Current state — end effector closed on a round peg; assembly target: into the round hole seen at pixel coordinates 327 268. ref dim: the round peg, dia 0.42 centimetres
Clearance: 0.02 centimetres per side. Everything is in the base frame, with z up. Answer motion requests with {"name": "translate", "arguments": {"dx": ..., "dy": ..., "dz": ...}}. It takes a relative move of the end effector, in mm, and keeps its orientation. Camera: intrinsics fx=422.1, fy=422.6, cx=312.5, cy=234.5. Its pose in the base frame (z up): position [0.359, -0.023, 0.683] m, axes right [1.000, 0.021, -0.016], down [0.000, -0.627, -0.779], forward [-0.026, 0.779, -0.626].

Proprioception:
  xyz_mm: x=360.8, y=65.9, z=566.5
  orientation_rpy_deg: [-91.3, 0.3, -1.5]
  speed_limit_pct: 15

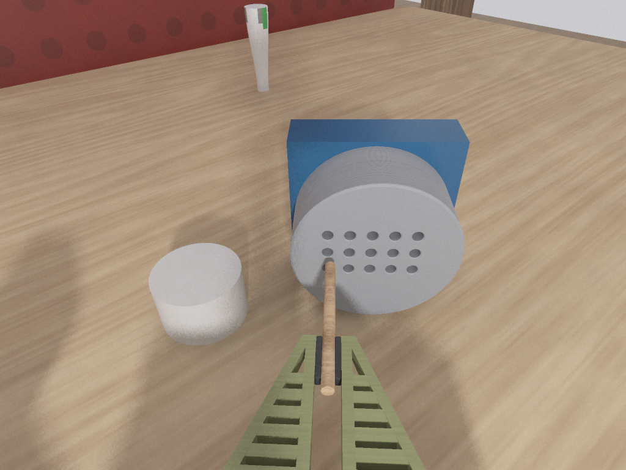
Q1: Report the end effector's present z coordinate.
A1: 566.5 mm
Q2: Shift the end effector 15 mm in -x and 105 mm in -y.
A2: {"name": "translate", "arguments": {"dx": -15.0, "dy": -105.0, "dz": 0.0}}
